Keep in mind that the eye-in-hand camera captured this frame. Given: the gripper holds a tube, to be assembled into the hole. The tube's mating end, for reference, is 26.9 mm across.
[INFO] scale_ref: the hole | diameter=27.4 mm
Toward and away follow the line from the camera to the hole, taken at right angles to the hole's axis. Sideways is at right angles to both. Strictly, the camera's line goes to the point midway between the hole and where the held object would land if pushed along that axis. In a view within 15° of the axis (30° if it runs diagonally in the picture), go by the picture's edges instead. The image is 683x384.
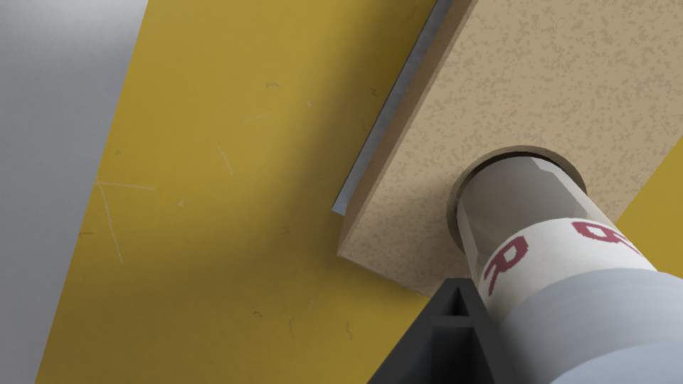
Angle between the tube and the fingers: 4.2°
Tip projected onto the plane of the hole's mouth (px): (516, 211)
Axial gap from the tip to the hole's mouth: 0 mm
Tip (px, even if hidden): (516, 211)
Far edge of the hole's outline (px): (541, 257)
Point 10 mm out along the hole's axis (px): (526, 230)
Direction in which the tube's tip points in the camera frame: [0.09, -0.36, 0.93]

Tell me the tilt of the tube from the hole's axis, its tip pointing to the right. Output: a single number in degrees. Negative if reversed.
-0.1
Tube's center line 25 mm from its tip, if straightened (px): (546, 265)
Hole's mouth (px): (516, 211)
